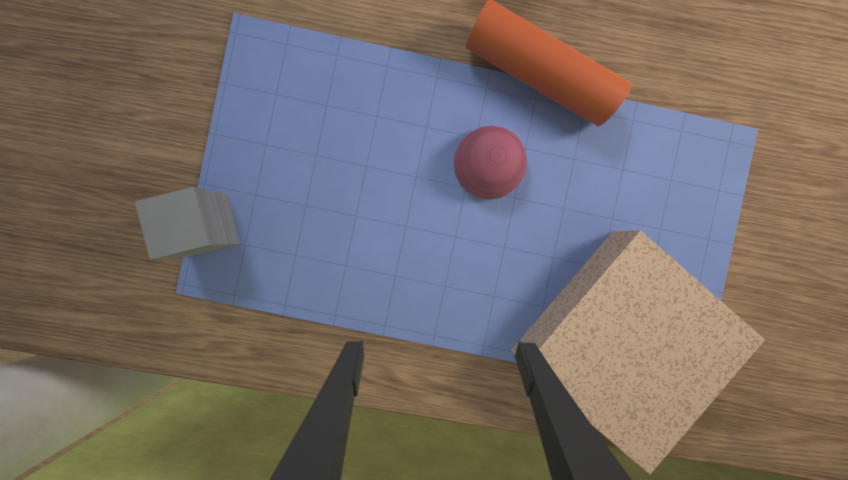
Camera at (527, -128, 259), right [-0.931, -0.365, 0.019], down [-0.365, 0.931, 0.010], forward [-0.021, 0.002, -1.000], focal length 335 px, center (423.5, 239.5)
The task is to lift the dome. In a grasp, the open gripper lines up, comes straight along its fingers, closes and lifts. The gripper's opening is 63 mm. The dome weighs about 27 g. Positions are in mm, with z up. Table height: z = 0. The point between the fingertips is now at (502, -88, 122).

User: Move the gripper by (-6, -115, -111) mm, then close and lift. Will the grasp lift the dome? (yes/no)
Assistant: yes

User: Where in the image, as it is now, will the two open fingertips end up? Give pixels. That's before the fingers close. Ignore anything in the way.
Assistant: (452, 156) and (536, 158)

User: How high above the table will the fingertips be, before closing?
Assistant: 11 mm

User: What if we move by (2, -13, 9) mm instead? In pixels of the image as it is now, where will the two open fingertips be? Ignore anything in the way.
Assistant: (368, 323) and (531, 324)

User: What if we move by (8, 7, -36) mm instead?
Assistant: (356, 331) and (477, 331)
